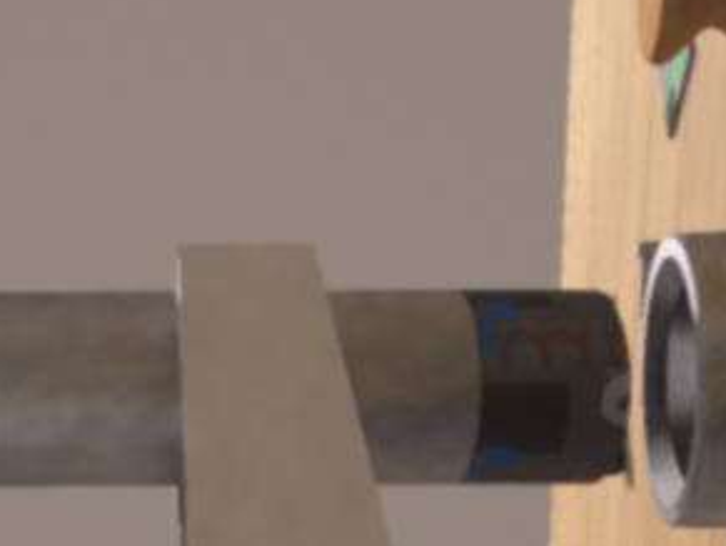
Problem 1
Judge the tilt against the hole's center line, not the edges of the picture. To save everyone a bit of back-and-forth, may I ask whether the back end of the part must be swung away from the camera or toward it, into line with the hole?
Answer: Away

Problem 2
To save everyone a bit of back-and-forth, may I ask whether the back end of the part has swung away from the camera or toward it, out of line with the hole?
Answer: Toward

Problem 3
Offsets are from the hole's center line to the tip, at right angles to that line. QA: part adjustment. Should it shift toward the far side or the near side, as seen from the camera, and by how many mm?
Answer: Near side, 1.7 mm

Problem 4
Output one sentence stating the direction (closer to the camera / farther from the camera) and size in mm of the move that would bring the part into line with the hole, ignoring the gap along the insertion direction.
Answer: Move it 1.7 mm closer to the camera.
